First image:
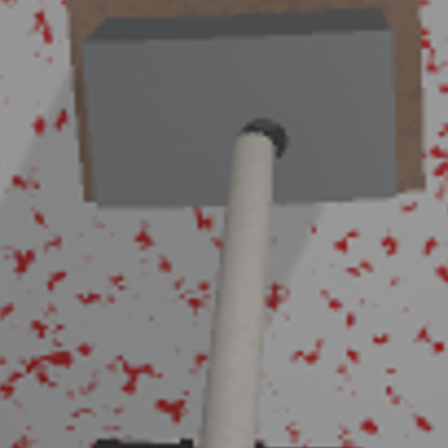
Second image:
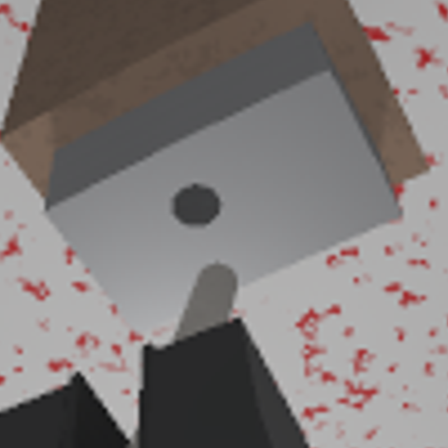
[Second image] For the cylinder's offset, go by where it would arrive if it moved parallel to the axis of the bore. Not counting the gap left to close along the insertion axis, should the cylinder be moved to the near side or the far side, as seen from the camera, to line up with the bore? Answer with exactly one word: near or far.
near

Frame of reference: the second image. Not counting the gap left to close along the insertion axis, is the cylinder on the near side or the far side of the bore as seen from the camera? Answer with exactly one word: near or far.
far

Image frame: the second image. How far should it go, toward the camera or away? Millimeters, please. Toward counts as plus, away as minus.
+3 mm

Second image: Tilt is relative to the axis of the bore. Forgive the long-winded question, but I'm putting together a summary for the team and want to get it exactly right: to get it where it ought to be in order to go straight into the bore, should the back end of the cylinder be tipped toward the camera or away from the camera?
Away

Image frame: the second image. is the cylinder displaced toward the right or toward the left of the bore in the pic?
toward the right

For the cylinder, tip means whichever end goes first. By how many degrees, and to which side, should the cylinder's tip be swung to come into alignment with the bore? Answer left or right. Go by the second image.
7 degrees, left
